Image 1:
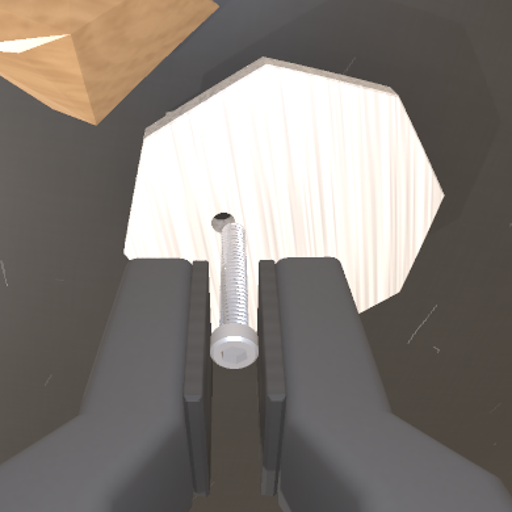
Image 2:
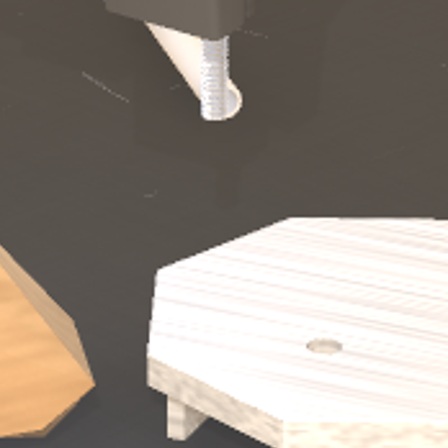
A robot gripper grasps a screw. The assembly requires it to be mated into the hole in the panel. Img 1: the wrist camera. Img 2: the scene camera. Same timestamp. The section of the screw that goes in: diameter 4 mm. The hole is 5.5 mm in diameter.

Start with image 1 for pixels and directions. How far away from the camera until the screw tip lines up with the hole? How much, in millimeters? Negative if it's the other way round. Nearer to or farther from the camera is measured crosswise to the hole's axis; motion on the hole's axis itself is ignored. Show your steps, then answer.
Image 1: tip at (233, 231), hole at (223, 223)
Image 2: tip at (214, 115), hole at (324, 346)
Let g be the gap along the axis, d the offset away from image 1's camera, and s the offset to the right in image 1
s ≈ 1.7 mm
In image 1 it looks 1.7 mm out along the axis: 0.53 g + 0.84 d - 0.01 s = 1.7
In image 2 it looks 35.0 mm out along the axis: 0.89 g - 0.19 d + 0.41 s = 35.0
Solving: g = 34.4 mm, d = -19.6 mm
Answer: 19.6
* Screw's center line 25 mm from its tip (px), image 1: (234, 346)
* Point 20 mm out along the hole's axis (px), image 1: (230, 276)
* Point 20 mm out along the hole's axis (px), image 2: (326, 228)
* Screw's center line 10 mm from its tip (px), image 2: (214, 56)
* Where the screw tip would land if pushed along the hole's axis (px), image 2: (214, 317)
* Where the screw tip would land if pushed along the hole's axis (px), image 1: (219, 144)
